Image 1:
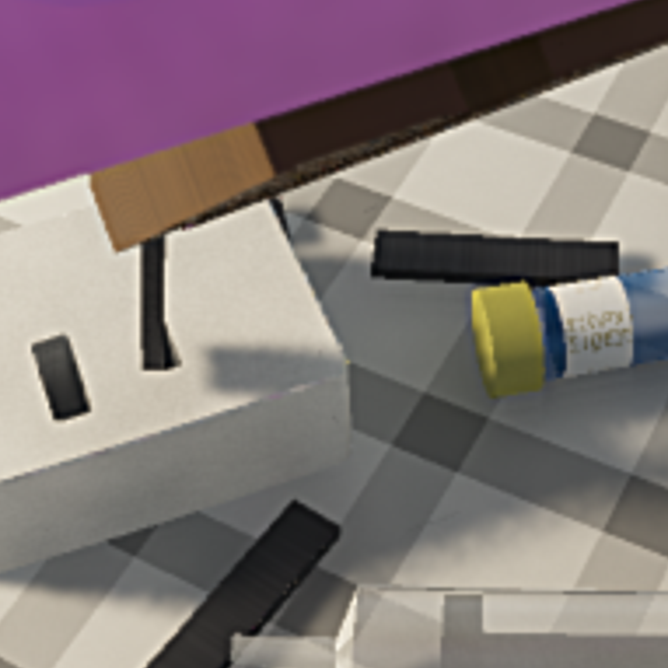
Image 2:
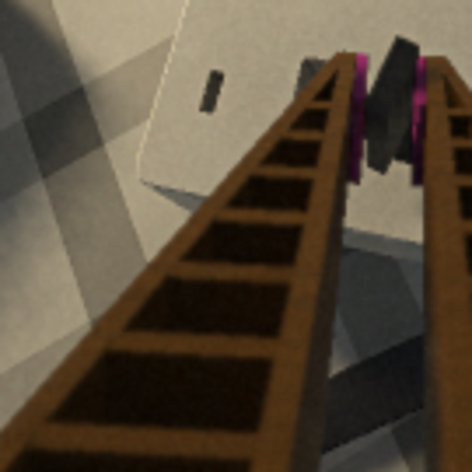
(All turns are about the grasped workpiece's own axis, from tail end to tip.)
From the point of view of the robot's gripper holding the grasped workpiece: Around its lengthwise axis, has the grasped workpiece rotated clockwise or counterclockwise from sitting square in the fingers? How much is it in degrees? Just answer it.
clockwise, 23 deg

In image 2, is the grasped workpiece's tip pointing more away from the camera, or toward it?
away

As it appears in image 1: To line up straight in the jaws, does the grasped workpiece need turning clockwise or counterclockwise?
counterclockwise

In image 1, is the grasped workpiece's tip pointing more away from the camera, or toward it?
away

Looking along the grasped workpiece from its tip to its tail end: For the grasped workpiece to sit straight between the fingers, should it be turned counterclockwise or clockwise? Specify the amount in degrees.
clockwise, 23 deg
